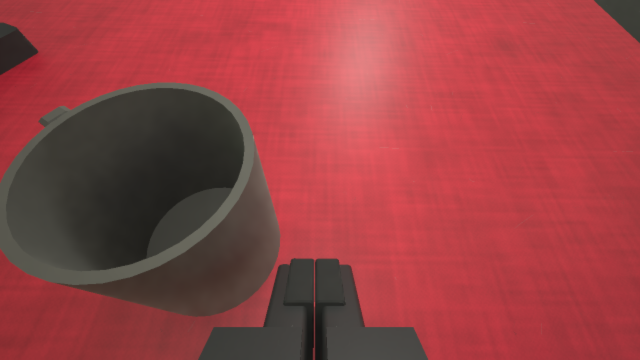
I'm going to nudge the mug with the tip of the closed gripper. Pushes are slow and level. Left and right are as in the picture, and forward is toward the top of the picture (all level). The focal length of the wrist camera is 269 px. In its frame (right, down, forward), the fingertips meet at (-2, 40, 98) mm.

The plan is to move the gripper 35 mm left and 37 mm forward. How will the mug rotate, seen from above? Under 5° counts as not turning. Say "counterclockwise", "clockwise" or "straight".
counterclockwise
